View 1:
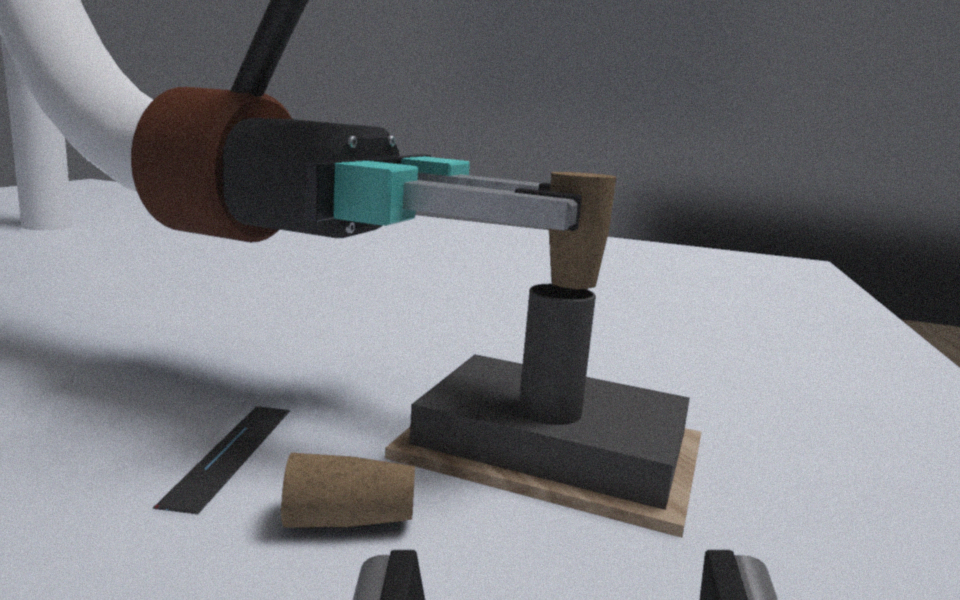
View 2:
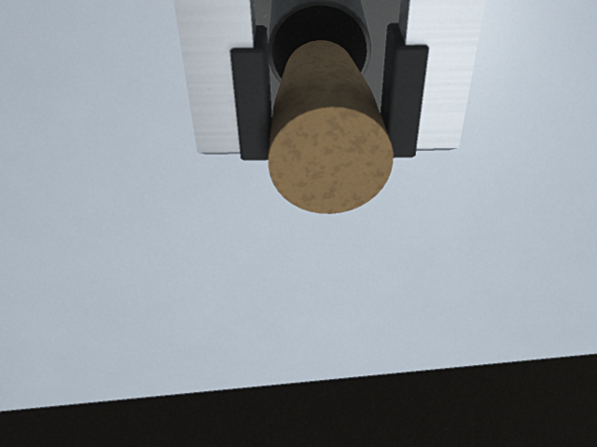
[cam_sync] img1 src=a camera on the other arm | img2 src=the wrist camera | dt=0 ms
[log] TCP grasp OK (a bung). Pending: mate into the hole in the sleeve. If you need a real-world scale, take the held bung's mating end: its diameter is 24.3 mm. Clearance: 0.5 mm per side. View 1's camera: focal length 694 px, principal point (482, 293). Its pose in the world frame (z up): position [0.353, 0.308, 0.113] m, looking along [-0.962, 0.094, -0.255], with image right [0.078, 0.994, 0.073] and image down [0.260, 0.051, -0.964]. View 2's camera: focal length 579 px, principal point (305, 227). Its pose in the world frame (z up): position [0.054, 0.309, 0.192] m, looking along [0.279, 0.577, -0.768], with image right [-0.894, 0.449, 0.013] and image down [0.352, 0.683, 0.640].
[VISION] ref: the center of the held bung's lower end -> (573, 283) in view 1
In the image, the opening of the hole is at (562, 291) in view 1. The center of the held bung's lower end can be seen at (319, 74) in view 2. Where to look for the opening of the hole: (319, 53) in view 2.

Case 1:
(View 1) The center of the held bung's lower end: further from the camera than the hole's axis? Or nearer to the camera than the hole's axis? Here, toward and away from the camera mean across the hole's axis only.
Nearer
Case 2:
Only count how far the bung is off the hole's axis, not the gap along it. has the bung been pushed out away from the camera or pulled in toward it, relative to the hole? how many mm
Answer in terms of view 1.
pulled in toward the camera, 1.0 mm
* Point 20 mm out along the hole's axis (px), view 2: (322, 87)
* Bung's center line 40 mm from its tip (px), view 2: (329, 152)
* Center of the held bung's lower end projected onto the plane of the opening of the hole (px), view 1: (572, 293)
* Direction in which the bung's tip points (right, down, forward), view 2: [-0.03, -0.62, 0.78]
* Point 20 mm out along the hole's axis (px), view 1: (567, 244)
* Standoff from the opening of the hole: 3.9 mm
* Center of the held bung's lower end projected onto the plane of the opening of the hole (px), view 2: (319, 68)
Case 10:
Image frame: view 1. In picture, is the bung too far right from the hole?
Yes
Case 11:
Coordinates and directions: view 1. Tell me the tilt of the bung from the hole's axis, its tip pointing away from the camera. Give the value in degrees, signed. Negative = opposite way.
-1
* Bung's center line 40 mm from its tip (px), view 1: (582, 186)
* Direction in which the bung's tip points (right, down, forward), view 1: [-0.06, 0.97, 0.23]
